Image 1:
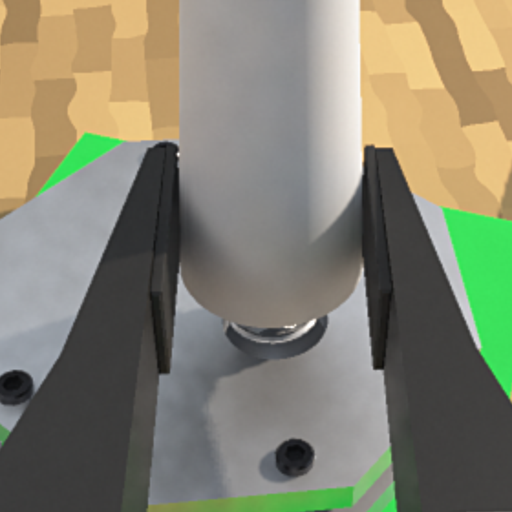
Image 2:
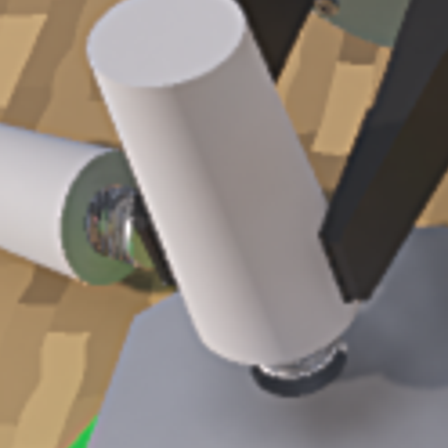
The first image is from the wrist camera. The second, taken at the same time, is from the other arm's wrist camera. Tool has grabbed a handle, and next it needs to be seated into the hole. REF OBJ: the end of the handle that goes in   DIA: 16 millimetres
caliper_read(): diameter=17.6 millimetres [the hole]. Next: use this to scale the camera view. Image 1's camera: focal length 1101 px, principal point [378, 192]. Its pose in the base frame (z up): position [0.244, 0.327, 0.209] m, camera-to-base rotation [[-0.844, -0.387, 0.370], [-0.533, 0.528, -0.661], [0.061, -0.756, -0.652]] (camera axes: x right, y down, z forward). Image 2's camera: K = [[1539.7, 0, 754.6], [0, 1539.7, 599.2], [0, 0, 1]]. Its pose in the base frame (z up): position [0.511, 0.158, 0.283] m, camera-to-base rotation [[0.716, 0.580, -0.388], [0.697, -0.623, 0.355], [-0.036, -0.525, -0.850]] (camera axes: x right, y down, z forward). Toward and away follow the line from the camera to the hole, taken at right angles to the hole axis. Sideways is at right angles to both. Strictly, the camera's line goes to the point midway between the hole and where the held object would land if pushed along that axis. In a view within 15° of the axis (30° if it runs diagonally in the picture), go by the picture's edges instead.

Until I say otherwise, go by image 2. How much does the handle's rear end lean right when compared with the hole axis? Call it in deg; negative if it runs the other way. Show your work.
Lower end at [297, 346]
50 mm back along its center line: [204, 125]
If it were straight, that would be at [202, 126]
The difference has a component of 2.1 px right
At about 6.75 px/mm, that's 2.1 / 6.75 = 0.3 mm
Its rear end leans asin(0.3 / 50) = 0° that way
Answer: 0
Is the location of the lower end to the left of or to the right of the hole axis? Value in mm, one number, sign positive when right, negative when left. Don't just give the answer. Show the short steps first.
Lower end at [297, 346], hole at [299, 359]
Gap along the axis ≈ 3.1 mm
Pushed straight in, it lands at [302, 357]
Its miss has a component of 4.0 px right
Scale that way ≈ 5.65 px/mm
Offset = 4.0 / 5.65 = 0.7 mm
Answer: 0.7
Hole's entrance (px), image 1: [275, 319]
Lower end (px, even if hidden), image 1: [272, 309]
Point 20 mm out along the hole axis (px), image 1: [275, 231]
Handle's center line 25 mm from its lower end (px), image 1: [271, 196]
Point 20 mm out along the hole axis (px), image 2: [265, 282]
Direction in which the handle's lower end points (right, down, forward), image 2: [0.03, 0.53, 0.85]
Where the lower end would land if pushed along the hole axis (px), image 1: [272, 321]
